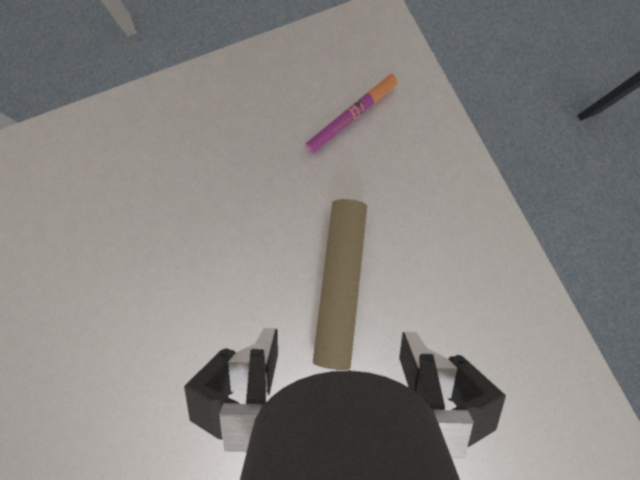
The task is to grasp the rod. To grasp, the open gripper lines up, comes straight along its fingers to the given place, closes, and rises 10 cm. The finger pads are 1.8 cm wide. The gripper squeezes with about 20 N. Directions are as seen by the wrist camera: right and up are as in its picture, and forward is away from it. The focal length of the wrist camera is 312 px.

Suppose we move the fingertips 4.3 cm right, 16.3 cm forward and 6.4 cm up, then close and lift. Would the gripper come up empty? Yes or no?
Yes

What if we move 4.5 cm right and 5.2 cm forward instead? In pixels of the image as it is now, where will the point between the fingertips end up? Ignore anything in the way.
[397, 319]

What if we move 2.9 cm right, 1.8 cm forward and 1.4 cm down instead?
[384, 356]
